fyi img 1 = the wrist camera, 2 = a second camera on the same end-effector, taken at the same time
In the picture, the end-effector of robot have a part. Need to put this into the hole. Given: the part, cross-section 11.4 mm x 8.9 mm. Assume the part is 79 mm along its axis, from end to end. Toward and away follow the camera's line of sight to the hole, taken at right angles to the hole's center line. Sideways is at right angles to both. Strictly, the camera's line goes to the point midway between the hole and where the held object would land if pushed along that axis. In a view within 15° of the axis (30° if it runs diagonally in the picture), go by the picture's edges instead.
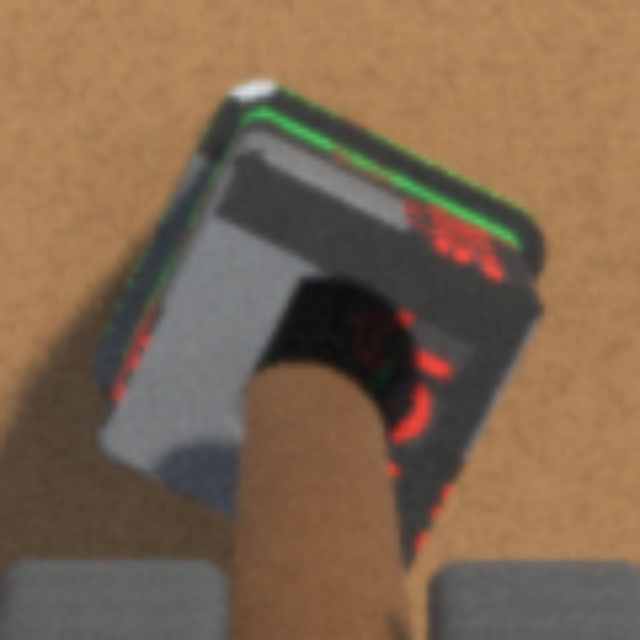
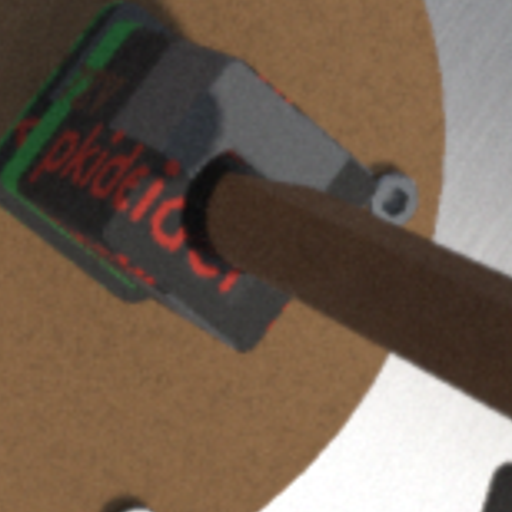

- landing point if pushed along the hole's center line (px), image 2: (216, 190)
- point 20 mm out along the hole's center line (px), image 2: (342, 257)
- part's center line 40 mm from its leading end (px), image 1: (299, 606)
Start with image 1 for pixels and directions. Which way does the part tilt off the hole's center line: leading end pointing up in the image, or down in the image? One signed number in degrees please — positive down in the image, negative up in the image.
0
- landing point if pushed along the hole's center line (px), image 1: (297, 423)
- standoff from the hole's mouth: 9 mm
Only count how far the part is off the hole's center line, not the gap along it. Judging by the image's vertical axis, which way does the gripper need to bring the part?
Up
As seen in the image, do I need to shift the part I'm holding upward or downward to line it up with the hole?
upward
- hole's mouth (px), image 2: (241, 209)
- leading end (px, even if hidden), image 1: (296, 449)
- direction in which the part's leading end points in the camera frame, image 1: [-0.02, -0.22, 0.98]
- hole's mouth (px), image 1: (319, 374)
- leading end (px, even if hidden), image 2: (258, 210)
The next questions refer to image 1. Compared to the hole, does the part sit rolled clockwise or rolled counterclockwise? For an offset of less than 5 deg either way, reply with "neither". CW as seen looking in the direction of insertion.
counterclockwise
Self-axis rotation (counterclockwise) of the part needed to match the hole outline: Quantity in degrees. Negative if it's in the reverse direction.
-27
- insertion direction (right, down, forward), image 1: [-0.01, -0.21, 0.98]
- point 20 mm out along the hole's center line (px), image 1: (319, 432)
